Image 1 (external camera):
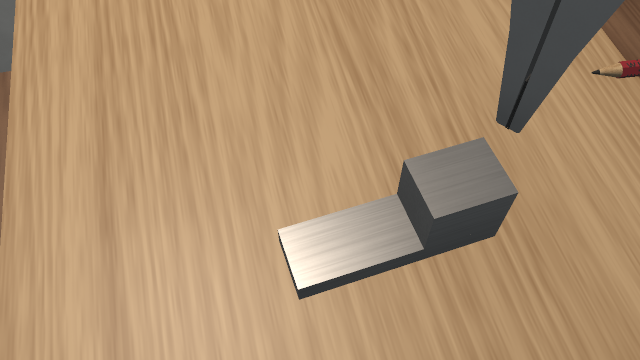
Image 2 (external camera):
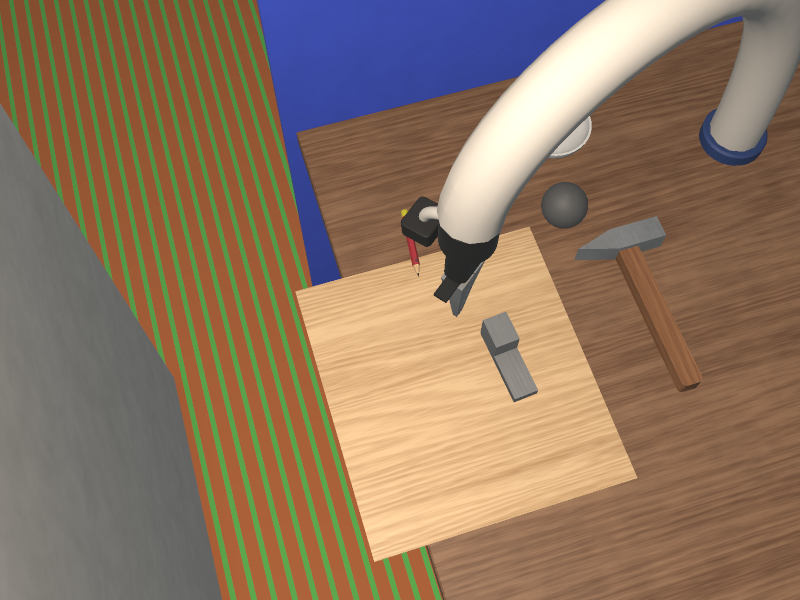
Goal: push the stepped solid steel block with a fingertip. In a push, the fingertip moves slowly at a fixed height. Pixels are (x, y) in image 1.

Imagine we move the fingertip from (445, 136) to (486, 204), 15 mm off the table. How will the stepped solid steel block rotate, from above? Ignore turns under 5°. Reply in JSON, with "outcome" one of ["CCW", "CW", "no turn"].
{"outcome": "CW"}
